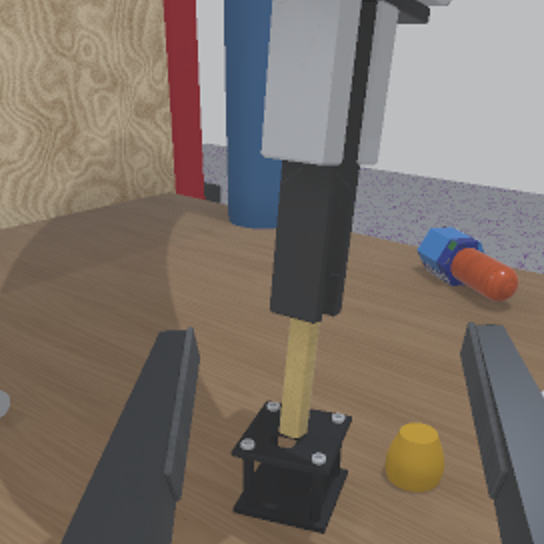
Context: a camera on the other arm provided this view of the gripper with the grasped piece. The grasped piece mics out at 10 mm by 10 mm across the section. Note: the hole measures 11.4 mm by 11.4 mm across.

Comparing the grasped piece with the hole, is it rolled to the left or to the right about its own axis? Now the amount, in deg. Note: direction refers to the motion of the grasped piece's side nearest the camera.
Can't tell exactly from this view: somewhere between 43° left and 7° left. I'd look again from closer, or from another side.
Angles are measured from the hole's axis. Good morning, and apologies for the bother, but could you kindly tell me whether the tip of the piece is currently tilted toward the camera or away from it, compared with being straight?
Toward
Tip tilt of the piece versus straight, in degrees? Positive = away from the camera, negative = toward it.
-7°
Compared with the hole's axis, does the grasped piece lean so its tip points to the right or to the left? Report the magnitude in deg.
Left, 4°
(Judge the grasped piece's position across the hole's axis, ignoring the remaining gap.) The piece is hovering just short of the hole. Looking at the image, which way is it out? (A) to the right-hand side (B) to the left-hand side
A
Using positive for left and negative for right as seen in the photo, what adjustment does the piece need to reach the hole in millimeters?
+4.0 mm
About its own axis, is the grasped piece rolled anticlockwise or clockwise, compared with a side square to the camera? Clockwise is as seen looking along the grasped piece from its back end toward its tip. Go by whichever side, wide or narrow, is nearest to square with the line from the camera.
Clockwise
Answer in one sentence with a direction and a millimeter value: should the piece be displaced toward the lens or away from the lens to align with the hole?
It should be displaced 2.5 mm toward the lens.
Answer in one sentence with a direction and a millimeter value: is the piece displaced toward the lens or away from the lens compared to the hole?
It is displaced 2.5 mm away from the lens.
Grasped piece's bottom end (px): (293, 431)
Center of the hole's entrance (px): (283, 439)
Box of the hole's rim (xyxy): [267, 430, 299, 448]
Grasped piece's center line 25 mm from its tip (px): (298, 379)
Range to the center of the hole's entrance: 28.0 cm
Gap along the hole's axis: 2.5 mm
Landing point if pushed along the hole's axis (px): (292, 436)
